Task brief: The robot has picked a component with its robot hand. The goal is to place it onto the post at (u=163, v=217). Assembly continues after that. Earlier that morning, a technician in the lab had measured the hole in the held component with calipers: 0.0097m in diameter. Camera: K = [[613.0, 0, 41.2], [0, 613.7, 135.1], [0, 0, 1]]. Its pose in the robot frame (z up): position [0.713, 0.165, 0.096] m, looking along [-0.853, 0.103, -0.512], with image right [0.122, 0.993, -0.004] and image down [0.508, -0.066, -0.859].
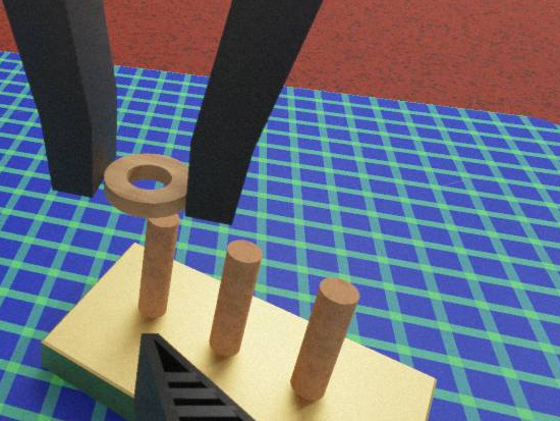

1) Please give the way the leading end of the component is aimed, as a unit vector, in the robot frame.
[0.03, 0.04, -1.00]
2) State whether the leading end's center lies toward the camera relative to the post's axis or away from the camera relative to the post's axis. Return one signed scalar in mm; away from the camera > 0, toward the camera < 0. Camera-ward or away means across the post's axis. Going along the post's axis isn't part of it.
-19.3
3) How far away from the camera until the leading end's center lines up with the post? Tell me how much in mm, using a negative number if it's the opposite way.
19.3
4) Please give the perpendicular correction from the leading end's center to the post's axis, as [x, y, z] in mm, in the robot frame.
[-16.7, 10.5, 0.0]
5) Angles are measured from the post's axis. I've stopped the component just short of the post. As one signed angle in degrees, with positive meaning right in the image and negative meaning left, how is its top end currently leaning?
-3°
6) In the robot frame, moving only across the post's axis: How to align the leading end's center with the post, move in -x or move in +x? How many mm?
-x, 16.7 mm
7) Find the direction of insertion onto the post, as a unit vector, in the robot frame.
[0.00, 0.00, -1.00]
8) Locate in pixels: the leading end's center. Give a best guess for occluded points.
(148, 192)
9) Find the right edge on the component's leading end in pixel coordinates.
(193, 196)
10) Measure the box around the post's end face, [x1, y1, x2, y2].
[147, 207, 179, 227]
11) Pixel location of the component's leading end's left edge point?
(104, 188)
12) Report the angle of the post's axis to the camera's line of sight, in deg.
52 deg
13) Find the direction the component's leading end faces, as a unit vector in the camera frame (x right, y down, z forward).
[0.05, 0.87, 0.49]
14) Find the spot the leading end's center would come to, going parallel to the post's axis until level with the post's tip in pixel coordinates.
(140, 265)
